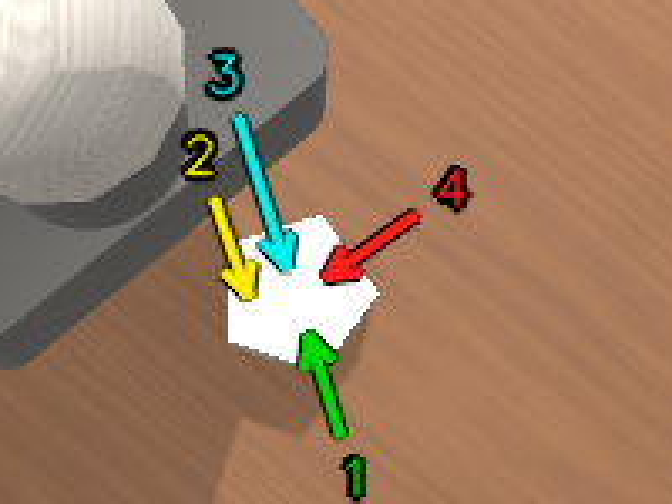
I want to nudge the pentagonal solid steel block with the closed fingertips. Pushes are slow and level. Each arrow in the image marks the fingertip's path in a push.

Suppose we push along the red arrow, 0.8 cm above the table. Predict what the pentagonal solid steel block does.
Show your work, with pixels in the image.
The push goes from (413, 216) to (327, 276).
In the image, it goes mostly left.
The center of mass is at (295, 296).
The push's line passes through the center of mass.
Pushing left, through the center of mass, slides it with almost no turn.
Answer: It slides along with almost no turn.
